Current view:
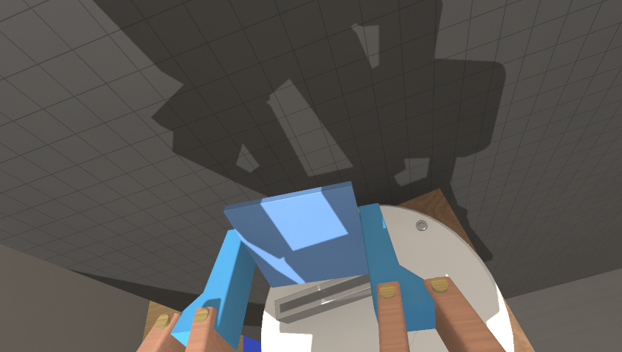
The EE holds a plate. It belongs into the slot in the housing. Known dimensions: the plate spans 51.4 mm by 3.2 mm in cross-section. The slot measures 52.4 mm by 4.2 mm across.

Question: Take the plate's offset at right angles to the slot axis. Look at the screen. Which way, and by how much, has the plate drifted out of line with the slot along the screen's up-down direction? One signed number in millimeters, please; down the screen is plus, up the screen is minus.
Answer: -4 mm
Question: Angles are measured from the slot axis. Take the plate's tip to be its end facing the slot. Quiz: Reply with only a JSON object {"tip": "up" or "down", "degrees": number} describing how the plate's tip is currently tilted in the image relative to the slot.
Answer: {"tip": "down", "degrees": 16}
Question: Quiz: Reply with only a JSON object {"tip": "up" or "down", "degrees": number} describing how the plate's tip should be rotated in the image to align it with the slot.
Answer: {"tip": "up", "degrees": 16}
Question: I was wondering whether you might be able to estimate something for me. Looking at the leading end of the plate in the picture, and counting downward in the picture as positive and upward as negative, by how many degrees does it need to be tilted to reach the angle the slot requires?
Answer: -16°
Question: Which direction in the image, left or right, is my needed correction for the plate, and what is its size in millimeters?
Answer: Left, 5 mm
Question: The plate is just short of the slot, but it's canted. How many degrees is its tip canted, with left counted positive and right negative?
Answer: +9°
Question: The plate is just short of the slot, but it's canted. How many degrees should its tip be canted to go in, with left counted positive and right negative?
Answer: -9°
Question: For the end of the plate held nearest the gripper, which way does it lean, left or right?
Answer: right
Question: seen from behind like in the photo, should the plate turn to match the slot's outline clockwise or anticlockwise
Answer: anticlockwise
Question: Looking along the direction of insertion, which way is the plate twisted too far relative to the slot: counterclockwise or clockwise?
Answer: clockwise
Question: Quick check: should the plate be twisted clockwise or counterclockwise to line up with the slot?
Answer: counterclockwise
